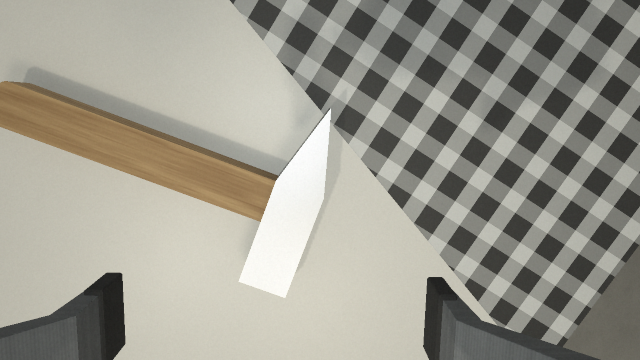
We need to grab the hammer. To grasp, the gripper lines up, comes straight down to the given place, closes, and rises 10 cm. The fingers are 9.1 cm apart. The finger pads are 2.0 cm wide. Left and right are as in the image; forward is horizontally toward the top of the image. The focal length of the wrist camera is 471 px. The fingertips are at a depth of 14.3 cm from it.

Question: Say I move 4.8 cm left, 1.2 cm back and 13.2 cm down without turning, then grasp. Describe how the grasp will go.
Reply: A finger hits the hammer on the way in.

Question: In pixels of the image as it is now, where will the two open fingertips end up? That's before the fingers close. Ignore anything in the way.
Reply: (132, 231) and (289, 234)

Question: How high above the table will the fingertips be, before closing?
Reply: 1.4 cm

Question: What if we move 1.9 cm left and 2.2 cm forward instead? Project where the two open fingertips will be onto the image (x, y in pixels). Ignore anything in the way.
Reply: (55, 239) and (364, 243)

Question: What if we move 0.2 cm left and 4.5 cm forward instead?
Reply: (106, 161) and (422, 167)

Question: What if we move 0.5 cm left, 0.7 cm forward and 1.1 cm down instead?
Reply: (119, 275) and (400, 279)

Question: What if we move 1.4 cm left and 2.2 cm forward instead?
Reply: (71, 237) and (380, 242)

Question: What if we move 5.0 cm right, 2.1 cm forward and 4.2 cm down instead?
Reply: (293, 209) and (528, 213)

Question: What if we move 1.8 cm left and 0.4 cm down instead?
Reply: (71, 303) and (364, 307)

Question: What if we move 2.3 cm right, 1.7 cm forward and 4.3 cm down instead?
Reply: (225, 218) and (458, 222)
